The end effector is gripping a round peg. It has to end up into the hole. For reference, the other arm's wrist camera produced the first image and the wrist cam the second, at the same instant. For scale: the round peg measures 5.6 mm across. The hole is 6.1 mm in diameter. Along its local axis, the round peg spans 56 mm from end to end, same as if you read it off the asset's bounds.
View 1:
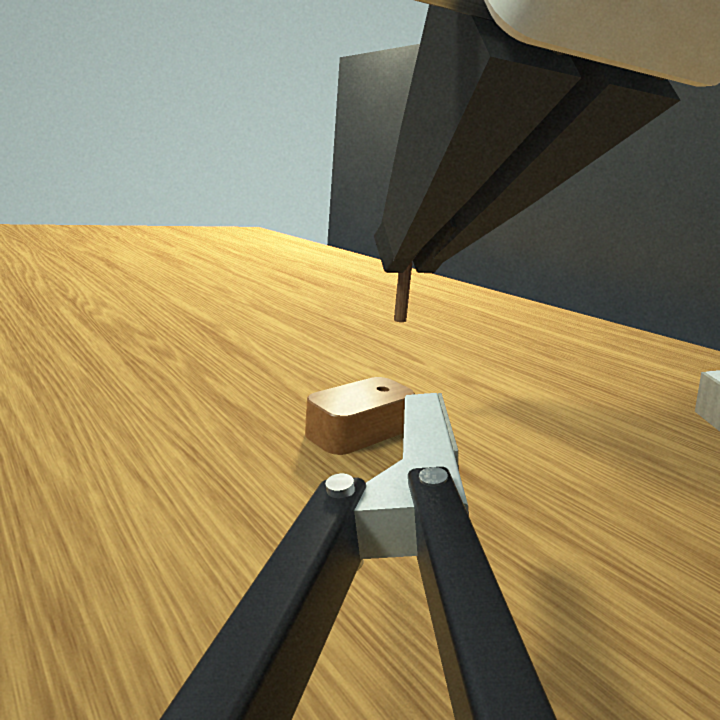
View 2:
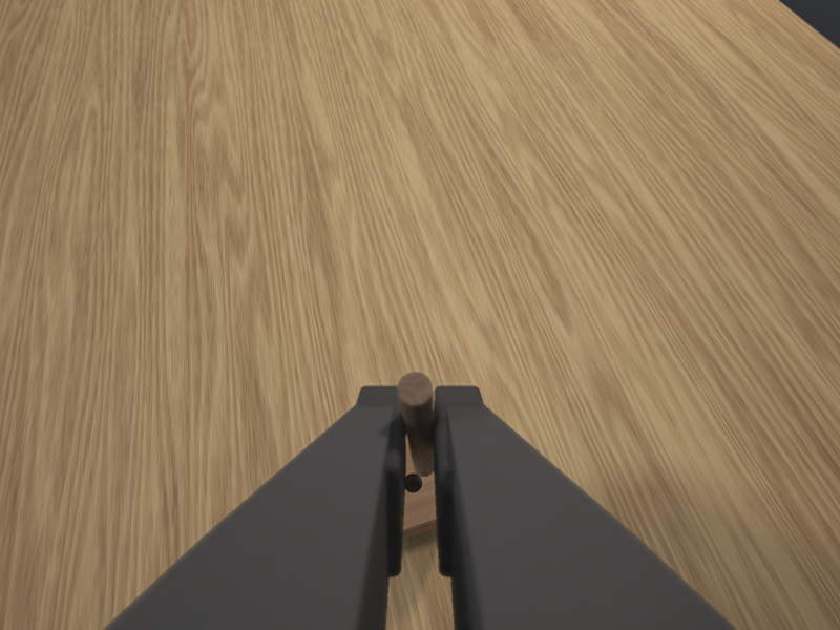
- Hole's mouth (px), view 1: (382, 389)
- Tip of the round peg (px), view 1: (400, 320)
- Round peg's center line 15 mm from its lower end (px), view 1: (403, 286)
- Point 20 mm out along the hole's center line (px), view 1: (387, 348)
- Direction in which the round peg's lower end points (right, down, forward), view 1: [-0.07, 0.93, 0.37]
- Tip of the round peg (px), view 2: (424, 465)
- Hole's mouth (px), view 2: (412, 483)
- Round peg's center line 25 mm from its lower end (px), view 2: (421, 440)
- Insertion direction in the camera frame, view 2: [0.00, 0.51, 0.86]
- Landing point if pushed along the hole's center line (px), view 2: (423, 490)
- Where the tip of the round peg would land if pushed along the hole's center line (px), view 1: (391, 390)
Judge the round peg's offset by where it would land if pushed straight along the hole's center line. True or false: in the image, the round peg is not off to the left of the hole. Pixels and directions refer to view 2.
True
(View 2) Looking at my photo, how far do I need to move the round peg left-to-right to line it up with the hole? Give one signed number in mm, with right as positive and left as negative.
-3.4 mm
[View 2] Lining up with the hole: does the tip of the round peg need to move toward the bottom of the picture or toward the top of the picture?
Up
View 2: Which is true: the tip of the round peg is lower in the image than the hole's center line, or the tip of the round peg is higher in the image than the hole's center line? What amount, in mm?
2.2 mm lower
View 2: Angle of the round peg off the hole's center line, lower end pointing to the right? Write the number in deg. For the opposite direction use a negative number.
2
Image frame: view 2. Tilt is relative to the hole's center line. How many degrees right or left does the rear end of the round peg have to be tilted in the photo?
2° right.
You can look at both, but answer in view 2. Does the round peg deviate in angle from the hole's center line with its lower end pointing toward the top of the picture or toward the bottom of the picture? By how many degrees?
1° up
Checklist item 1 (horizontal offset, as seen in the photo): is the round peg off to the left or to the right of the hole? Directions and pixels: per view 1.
Right
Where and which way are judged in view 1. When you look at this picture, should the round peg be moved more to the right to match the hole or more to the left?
left
